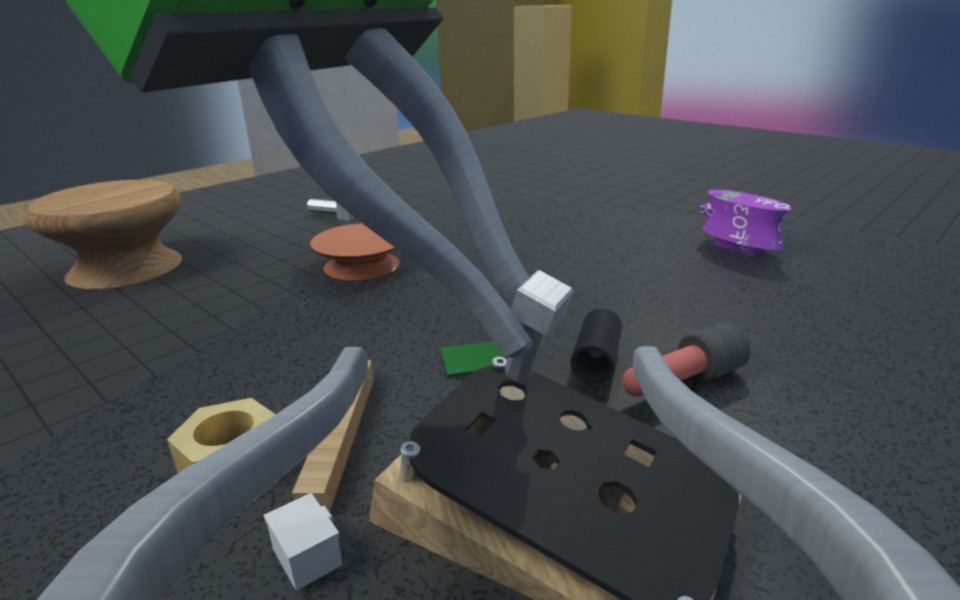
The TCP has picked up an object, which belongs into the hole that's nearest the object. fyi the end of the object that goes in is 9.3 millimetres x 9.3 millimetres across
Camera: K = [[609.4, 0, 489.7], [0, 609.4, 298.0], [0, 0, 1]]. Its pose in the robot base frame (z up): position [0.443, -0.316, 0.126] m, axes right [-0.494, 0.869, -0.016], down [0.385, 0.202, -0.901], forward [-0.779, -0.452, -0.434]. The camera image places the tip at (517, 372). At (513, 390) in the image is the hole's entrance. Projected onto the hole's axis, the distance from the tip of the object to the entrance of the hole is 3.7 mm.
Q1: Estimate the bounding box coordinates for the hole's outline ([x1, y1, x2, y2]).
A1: [499, 381, 526, 399]
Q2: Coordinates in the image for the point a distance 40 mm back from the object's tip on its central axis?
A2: (546, 289)
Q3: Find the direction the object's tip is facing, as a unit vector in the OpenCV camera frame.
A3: [-0.20, 0.74, 0.64]
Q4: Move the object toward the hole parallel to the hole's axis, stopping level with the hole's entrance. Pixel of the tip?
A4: (515, 380)
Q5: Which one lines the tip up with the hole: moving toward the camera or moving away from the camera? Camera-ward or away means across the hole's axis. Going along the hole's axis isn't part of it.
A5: Toward
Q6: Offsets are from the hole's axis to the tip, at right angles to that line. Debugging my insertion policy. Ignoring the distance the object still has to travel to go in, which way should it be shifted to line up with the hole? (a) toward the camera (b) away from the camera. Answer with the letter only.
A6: a
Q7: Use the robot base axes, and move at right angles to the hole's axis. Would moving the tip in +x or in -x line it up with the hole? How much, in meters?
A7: +x, 0.006 m
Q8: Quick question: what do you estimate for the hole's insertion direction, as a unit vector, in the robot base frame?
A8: [0.00, -0.19, -0.98]
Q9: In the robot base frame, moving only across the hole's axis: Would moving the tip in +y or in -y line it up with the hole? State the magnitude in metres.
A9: +y, 0.002 m
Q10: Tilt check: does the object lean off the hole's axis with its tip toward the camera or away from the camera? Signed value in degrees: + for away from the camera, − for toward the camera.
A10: 9
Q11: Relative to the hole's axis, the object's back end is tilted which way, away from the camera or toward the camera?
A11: Toward
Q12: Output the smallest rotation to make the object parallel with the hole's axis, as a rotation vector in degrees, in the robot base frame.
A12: [7, -6, 1]
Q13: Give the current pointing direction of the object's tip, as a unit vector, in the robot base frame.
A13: [-0.11, -0.32, -0.94]
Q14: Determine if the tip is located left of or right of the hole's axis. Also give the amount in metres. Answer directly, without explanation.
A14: 0.000 m
